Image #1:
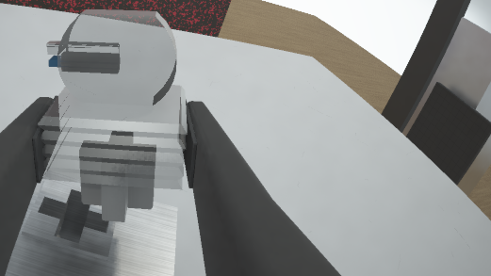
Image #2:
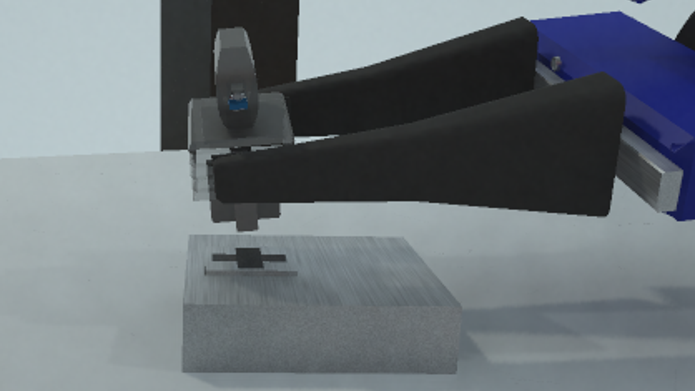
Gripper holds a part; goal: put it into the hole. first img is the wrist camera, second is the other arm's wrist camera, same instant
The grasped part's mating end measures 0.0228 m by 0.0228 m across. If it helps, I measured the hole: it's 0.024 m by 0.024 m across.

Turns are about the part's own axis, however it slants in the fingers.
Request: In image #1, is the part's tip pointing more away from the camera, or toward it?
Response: away
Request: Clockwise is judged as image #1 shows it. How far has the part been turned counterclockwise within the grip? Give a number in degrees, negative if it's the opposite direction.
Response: -4
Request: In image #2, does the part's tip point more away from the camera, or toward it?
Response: away
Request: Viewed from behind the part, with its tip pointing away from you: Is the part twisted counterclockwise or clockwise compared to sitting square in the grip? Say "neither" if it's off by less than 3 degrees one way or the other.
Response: clockwise
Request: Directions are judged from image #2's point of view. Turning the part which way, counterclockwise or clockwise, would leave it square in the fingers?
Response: counterclockwise
